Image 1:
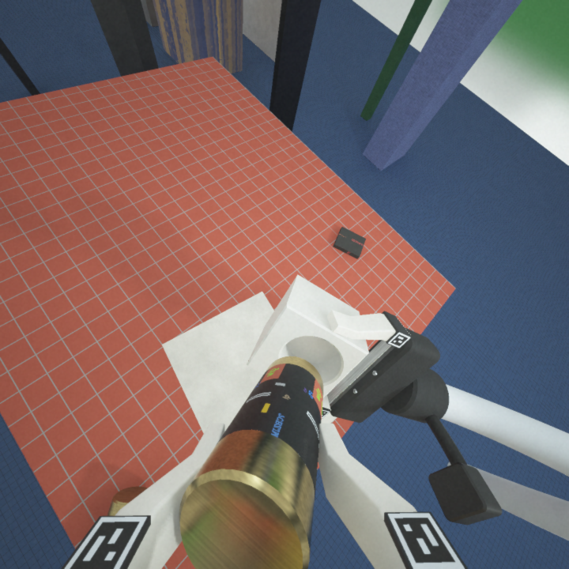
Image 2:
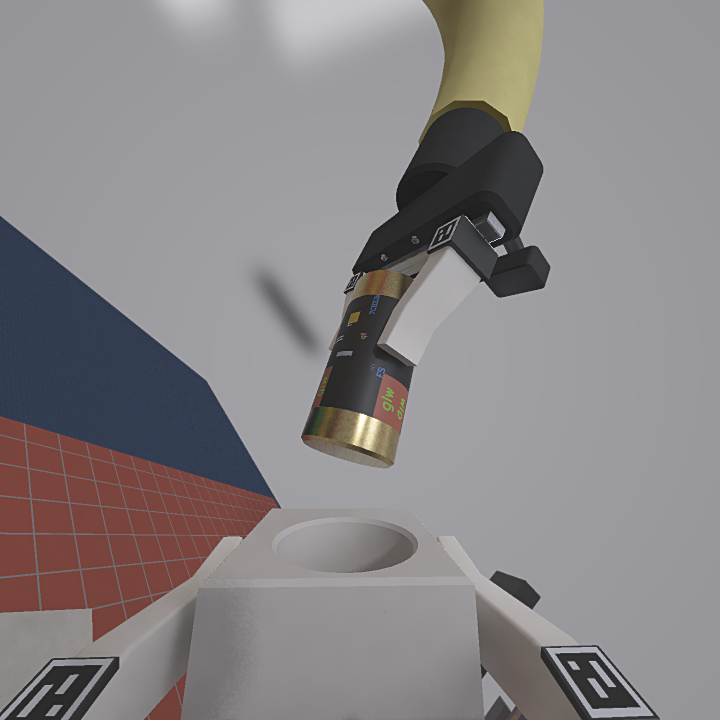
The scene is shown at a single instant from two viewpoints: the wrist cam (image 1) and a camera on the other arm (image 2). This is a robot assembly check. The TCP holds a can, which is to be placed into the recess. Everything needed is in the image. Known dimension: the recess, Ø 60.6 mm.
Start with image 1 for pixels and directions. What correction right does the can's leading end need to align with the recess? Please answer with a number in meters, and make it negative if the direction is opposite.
0.012
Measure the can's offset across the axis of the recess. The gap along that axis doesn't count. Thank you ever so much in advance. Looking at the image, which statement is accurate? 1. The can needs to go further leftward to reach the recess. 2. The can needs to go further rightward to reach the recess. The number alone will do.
2
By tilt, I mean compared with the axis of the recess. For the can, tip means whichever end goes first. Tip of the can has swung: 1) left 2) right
2
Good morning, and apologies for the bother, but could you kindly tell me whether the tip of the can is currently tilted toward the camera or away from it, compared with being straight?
Away
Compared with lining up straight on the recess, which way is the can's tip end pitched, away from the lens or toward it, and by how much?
Away from the lens, 19°
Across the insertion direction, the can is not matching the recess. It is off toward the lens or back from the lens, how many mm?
Toward the lens, 5 mm.
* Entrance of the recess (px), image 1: (310, 362)
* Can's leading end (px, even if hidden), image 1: (293, 384)
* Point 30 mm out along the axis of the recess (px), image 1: (307, 387)
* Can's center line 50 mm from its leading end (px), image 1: (278, 425)
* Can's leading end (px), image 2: (345, 455)
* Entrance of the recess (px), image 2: (345, 538)
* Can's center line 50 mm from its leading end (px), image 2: (369, 372)
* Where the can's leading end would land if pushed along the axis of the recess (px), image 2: (343, 528)
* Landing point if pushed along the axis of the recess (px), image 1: (298, 356)
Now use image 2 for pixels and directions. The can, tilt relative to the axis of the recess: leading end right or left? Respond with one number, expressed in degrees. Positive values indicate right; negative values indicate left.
-15
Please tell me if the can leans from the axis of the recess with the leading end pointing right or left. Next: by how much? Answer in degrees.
Left, 15°
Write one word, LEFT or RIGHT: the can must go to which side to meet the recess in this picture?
RIGHT
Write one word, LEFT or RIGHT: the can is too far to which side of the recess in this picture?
LEFT
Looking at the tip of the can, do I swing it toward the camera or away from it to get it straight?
Away
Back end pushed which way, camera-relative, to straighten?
Toward the camera.
